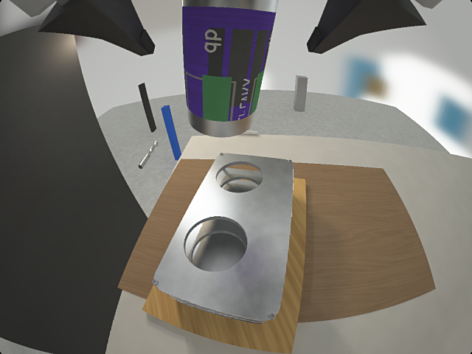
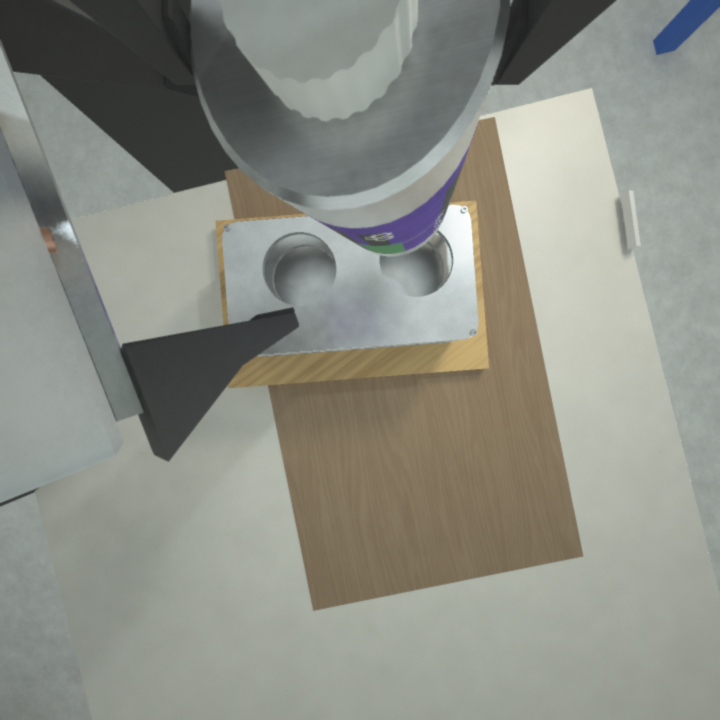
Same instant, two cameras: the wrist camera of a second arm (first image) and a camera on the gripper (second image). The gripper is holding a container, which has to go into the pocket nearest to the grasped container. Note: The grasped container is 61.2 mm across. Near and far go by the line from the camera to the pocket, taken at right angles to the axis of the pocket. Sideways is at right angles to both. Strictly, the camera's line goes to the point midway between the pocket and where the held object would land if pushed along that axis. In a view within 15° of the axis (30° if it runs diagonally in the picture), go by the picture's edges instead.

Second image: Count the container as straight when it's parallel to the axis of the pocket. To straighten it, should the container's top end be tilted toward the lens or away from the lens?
Away from the lens, 16 degrees.
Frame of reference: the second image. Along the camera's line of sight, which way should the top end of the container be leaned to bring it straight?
Away from the camera
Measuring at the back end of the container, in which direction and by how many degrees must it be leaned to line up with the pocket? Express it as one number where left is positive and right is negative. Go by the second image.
-5°
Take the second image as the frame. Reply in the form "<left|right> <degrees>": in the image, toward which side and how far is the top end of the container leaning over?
left 5
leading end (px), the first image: [221, 116]
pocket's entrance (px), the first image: [239, 175]
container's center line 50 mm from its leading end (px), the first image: [224, 67]
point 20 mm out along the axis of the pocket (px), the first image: [238, 163]
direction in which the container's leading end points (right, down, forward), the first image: [-0.10, 0.56, 0.82]
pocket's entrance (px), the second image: [416, 259]
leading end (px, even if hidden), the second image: [393, 199]
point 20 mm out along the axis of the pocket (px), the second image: [420, 252]
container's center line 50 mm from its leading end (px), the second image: [382, 168]
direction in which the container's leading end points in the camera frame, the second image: [0.19, -0.23, 0.96]
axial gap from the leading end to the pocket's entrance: 97 mm
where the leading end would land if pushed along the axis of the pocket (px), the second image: [381, 256]
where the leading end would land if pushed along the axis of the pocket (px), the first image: [229, 190]
